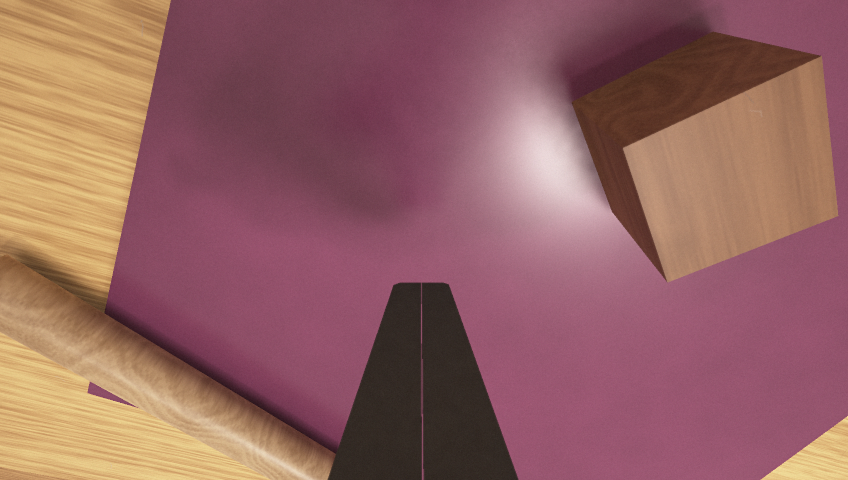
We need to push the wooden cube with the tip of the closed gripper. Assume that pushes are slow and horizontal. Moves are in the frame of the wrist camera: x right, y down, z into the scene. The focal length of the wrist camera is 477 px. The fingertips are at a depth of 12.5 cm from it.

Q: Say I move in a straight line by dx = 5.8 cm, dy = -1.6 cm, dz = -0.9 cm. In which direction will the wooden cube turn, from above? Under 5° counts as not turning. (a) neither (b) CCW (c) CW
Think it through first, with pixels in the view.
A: The push goes from [421, 288] to [659, 225].
In the view, it goes mostly right.
The center of mass is at [690, 153]. Projected to the push's height, it's at [706, 163].
The push's line passes below the center of mass.
Pushing right, below the center of mass, turns it counterclockwise.
Answer: b
